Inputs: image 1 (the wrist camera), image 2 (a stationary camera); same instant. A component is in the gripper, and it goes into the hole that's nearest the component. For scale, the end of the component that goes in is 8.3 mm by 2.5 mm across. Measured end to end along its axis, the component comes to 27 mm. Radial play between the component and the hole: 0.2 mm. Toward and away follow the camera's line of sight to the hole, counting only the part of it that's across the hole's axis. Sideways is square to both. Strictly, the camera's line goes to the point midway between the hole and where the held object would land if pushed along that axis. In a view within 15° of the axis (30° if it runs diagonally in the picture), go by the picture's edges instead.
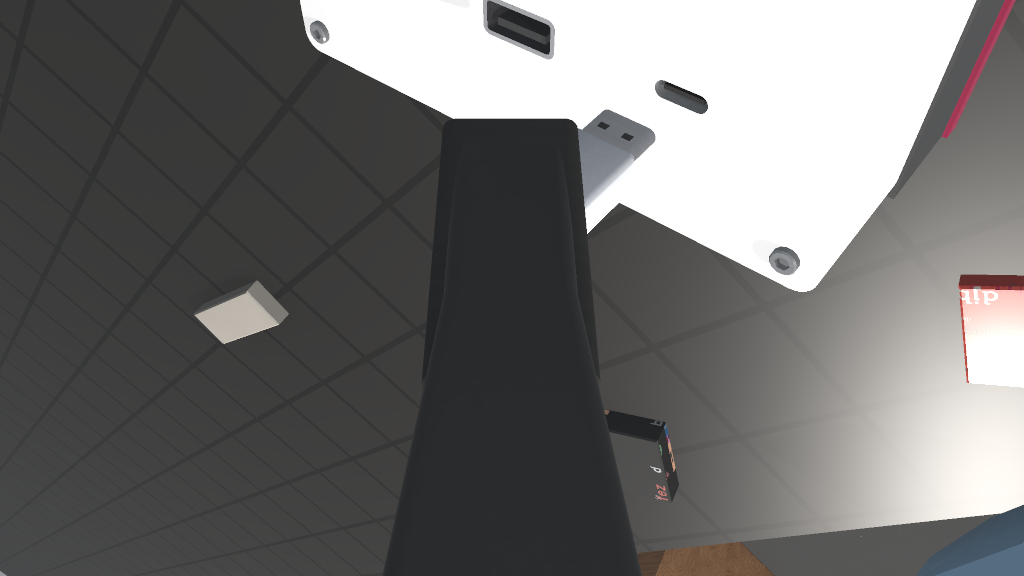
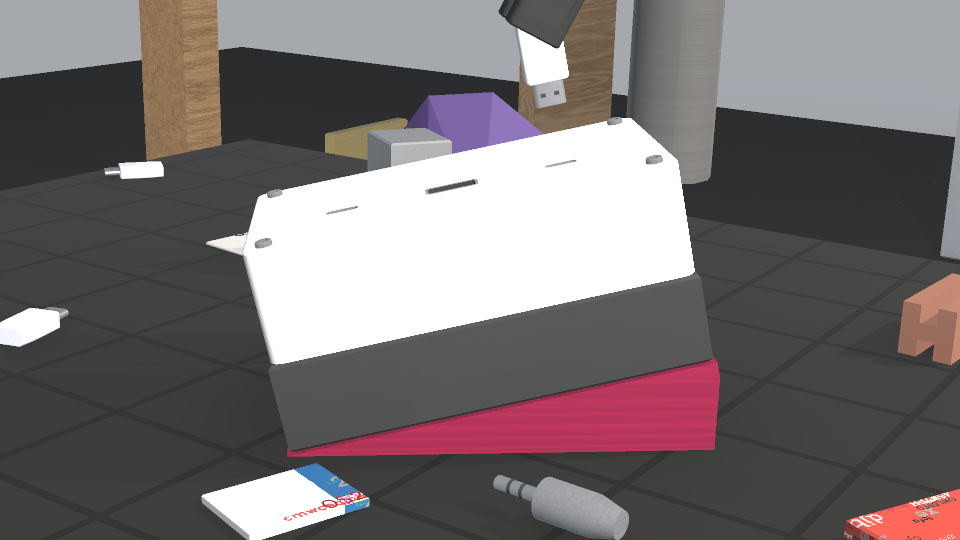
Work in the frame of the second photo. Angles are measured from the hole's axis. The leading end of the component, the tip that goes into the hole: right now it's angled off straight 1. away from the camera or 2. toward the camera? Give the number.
1

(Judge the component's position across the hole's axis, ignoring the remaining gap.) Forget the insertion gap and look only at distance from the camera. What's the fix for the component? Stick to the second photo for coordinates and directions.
Move it toward the camera.

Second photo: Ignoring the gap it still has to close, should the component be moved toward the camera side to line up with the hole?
Yes
